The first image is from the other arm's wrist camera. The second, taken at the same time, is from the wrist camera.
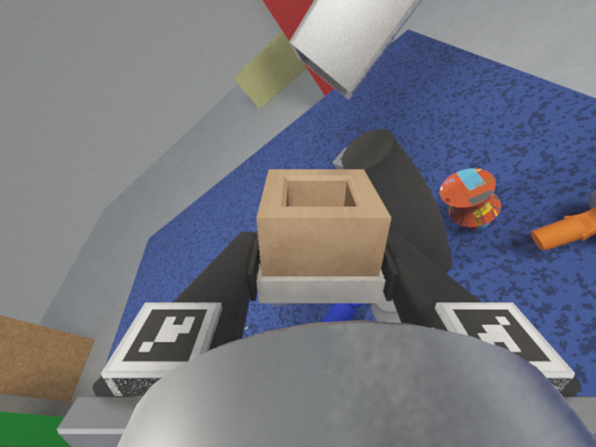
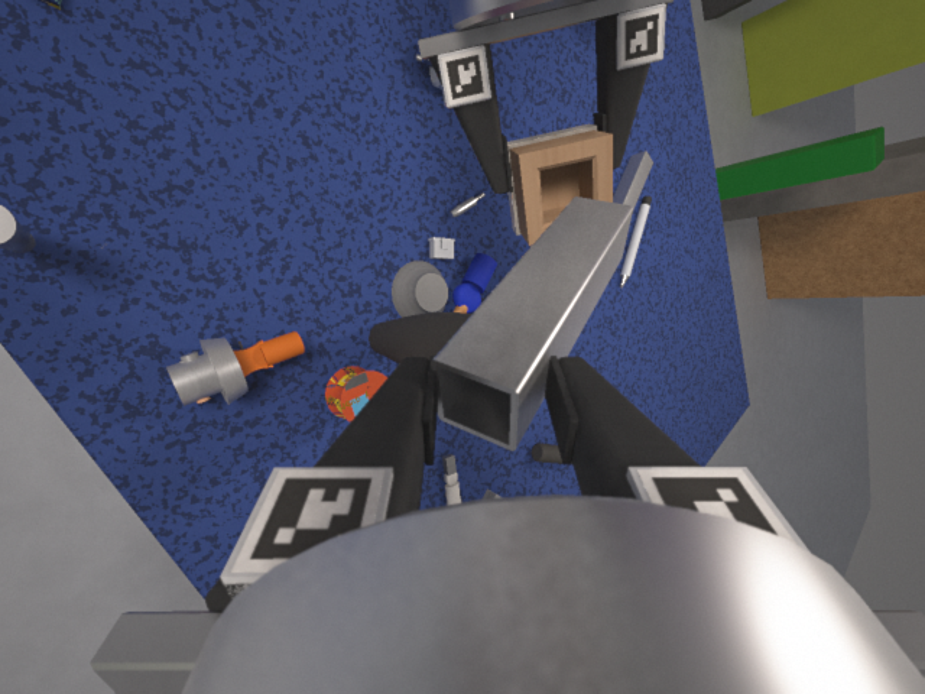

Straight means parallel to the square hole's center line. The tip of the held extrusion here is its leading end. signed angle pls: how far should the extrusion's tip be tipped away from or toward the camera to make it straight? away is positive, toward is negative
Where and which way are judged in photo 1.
+9.4°

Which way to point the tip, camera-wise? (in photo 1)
Away from the camera.

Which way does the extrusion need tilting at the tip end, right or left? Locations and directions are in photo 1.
Right

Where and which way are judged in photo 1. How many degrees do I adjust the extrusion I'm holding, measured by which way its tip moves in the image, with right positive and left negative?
35.4°

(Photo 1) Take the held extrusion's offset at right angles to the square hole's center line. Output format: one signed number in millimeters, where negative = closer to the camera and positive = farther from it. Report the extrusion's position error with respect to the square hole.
5.7
